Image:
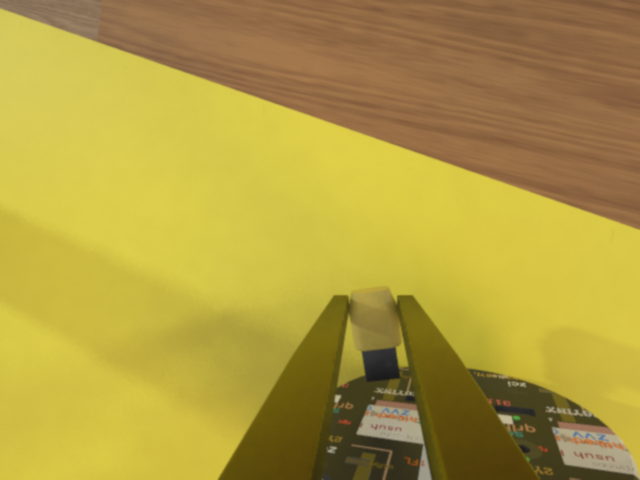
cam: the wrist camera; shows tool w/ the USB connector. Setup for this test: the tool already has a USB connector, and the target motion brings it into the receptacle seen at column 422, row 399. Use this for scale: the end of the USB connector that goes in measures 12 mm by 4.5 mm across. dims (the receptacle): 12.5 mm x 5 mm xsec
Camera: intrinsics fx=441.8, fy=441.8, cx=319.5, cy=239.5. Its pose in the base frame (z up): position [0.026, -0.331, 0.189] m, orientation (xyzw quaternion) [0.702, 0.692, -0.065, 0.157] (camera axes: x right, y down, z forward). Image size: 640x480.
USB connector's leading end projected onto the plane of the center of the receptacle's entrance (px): (383, 400)
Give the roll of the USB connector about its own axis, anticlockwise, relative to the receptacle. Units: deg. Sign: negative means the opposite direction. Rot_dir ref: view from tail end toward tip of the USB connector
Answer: 11
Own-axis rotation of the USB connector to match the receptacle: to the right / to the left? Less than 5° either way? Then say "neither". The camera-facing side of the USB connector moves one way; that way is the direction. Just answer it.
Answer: left
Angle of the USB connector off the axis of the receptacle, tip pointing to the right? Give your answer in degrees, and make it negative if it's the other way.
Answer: 7
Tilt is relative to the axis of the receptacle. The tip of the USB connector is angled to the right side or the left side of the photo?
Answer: It is angled to the right side.
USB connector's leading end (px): (383, 378)
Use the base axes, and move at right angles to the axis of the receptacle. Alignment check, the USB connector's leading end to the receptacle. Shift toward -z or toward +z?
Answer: -z
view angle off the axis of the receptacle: 63°
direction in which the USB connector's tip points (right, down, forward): [0.16, 0.98, 0.08]
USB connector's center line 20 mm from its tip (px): (374, 323)
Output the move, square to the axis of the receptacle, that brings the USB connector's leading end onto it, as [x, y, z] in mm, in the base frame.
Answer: [0.0, 13.3, -4.1]
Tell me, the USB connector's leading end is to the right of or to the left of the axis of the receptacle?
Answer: left
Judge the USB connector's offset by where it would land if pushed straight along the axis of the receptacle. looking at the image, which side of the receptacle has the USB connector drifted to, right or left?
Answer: left
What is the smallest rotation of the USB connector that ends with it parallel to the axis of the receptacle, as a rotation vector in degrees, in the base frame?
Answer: [0, 0, -7]
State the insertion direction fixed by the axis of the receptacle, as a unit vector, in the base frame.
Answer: [1.00, 0.00, 0.00]
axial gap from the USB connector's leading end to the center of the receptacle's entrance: 0.85 cm
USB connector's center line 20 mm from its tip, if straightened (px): (382, 323)
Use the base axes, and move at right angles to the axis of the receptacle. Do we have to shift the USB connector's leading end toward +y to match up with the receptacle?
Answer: yes
